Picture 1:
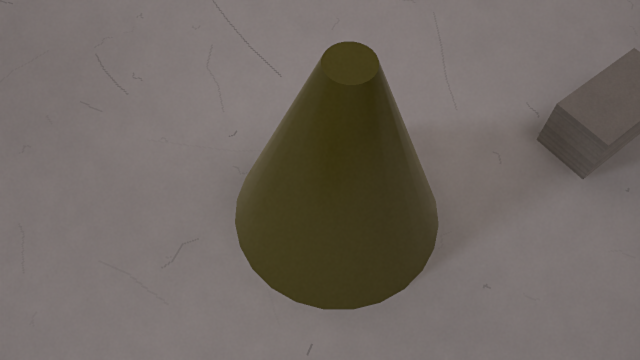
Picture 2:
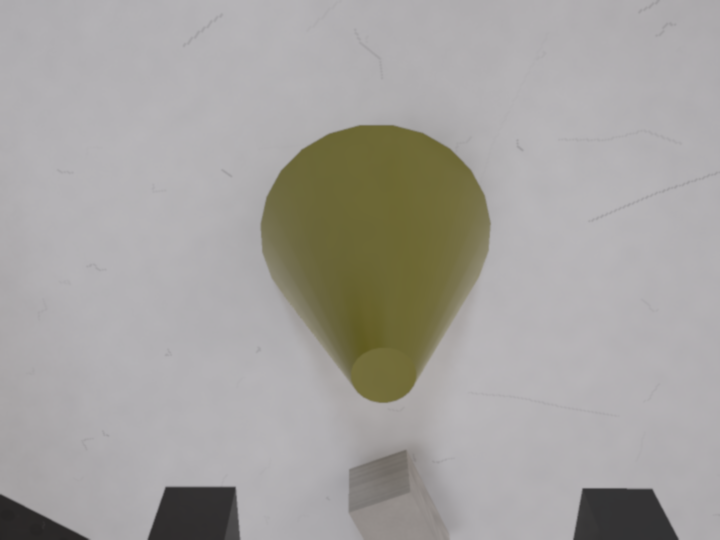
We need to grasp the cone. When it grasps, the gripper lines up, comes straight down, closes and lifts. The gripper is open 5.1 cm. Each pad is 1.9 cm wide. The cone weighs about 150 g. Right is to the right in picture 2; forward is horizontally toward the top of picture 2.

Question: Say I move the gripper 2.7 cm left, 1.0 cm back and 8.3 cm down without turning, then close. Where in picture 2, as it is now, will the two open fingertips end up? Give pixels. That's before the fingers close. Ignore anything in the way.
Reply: (187, 321) and (379, 322)

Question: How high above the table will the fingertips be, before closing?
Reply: 6.0 cm

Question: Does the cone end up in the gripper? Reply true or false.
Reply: false

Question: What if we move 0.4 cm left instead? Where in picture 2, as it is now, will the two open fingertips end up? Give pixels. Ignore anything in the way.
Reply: (213, 529) and (543, 530)

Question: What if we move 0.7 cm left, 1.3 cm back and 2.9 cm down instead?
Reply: (231, 471) and (488, 472)

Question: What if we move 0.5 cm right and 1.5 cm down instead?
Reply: (282, 462) and (575, 463)
